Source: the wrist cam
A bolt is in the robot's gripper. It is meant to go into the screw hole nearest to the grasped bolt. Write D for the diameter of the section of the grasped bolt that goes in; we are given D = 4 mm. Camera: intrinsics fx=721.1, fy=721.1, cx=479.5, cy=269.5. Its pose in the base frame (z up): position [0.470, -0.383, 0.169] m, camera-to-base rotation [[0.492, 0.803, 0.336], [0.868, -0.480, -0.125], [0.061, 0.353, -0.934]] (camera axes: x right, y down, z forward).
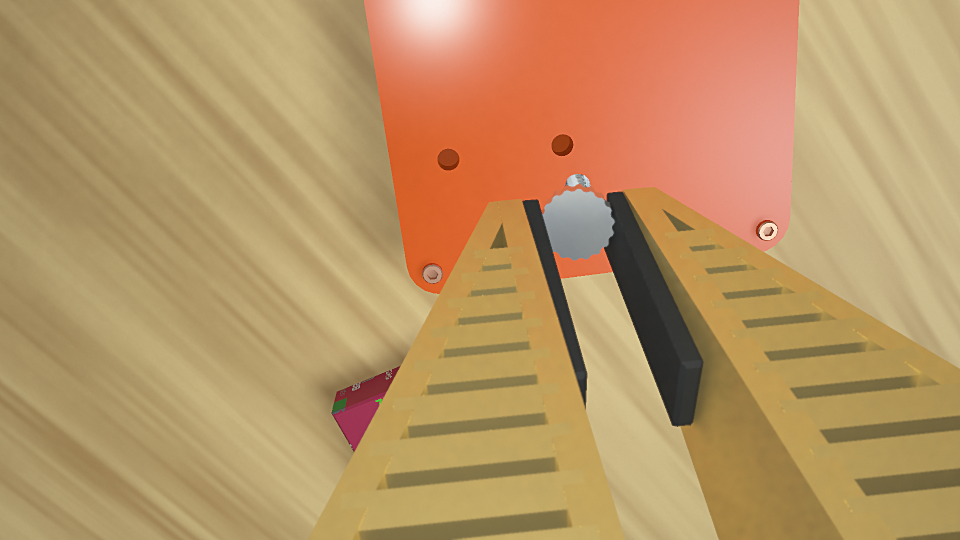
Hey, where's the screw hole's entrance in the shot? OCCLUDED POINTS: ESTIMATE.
[562, 145]
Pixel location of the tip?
[577, 185]
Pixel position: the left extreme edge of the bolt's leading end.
[564, 185]
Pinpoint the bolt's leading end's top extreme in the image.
[578, 173]
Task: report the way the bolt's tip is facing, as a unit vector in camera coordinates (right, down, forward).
[0.13, -0.35, 0.93]
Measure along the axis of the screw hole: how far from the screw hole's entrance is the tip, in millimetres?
Can't tell exactly from nearly end-on: probably 28 to 45 mm. A side view would settle it.
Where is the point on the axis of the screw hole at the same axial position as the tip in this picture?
[607, 196]
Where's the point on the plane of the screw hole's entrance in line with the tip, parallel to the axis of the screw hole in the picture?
[540, 136]
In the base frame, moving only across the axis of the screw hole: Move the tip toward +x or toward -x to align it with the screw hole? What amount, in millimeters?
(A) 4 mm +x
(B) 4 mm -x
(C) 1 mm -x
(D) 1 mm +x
A
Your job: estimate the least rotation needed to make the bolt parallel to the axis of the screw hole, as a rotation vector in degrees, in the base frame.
[-9, 6, 0]
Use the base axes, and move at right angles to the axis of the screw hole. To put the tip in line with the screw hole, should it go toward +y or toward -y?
+y
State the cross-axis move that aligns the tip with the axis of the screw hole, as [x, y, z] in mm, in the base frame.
[4.0, 3.2, 0.0]
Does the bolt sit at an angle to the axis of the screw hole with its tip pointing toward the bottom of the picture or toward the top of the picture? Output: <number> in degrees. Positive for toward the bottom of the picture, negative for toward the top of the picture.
0
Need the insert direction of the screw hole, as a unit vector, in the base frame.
[0.00, 0.00, -1.00]
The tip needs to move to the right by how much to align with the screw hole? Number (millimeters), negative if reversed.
5
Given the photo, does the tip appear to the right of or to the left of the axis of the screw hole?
Left
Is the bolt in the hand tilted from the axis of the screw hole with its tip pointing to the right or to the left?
Right
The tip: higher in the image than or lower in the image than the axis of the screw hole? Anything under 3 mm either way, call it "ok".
ok
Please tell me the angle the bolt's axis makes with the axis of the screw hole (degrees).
11
